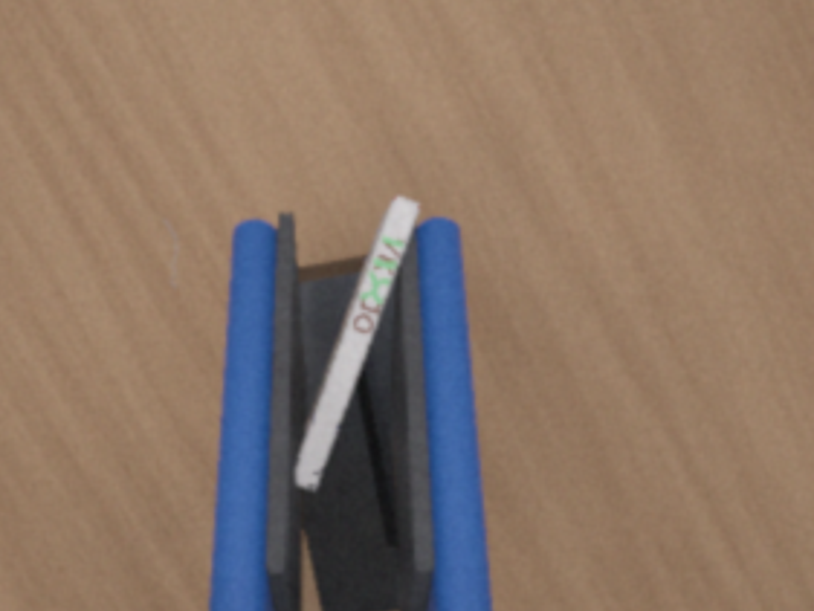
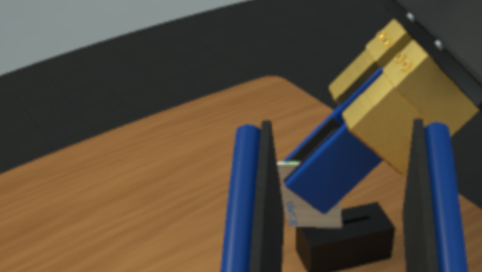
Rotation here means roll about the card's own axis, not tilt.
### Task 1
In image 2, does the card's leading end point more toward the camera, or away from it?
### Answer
away
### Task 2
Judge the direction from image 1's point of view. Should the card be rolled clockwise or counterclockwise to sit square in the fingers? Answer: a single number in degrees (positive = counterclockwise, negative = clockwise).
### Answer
21
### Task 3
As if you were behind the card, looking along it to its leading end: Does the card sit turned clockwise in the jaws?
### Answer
yes
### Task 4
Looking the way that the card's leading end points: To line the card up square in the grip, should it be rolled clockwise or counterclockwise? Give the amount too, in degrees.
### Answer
counterclockwise, 21 deg
